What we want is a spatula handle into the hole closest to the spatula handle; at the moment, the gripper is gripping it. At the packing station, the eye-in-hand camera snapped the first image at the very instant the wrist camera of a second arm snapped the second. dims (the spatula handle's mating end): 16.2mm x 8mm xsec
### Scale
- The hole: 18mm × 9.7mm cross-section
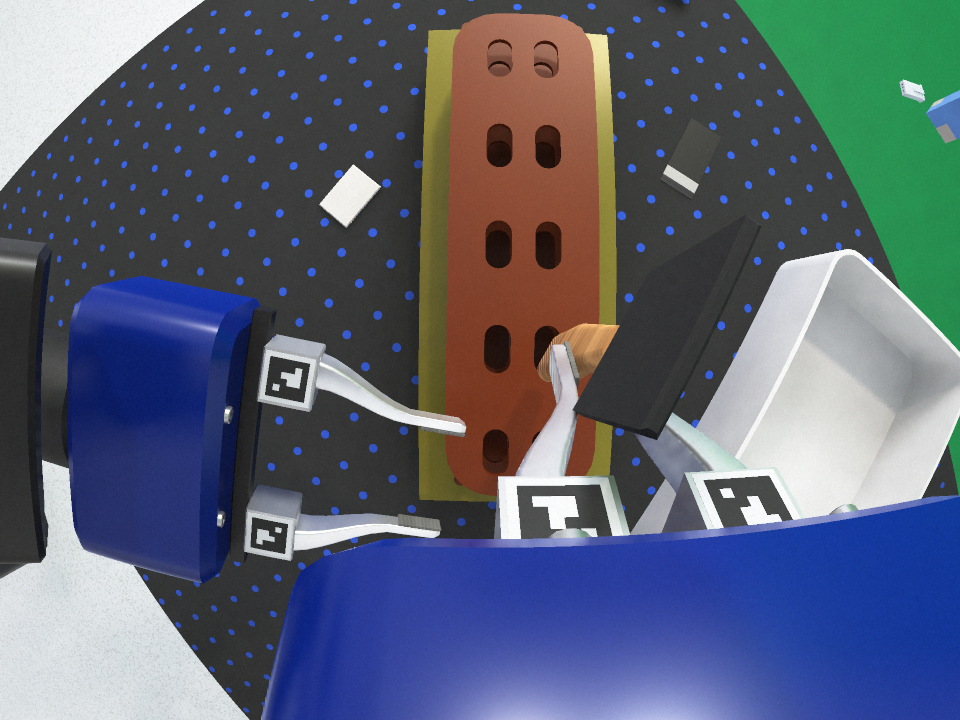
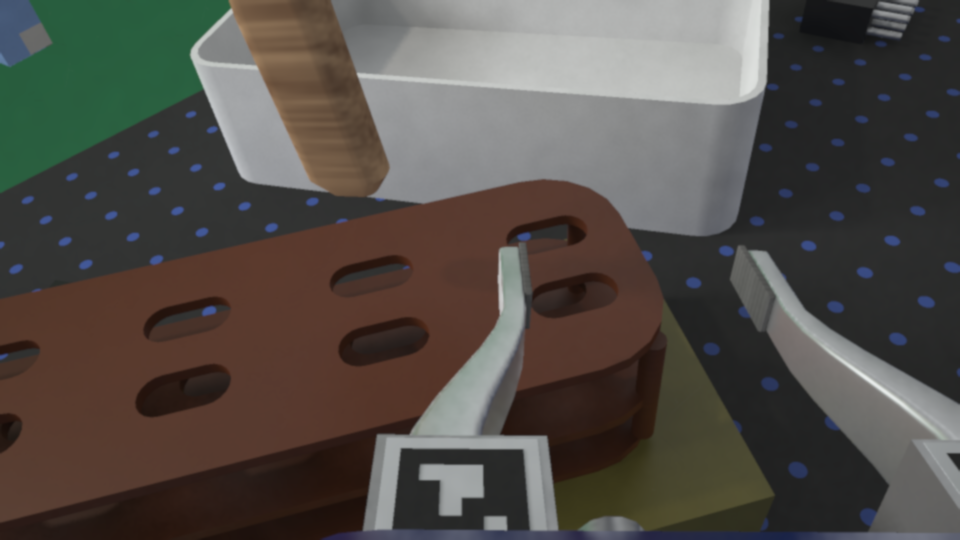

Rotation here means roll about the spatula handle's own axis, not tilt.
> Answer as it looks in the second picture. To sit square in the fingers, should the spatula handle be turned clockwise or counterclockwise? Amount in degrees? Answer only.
Counterclockwise, 30°
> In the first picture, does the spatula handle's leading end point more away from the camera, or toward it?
Away
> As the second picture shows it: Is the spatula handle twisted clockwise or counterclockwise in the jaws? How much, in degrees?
Clockwise, 30°
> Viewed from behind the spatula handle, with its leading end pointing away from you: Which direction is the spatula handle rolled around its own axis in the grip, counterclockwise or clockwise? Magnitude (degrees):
Clockwise, 30°
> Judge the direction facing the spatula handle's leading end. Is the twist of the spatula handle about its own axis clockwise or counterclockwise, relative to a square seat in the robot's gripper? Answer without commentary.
Counterclockwise
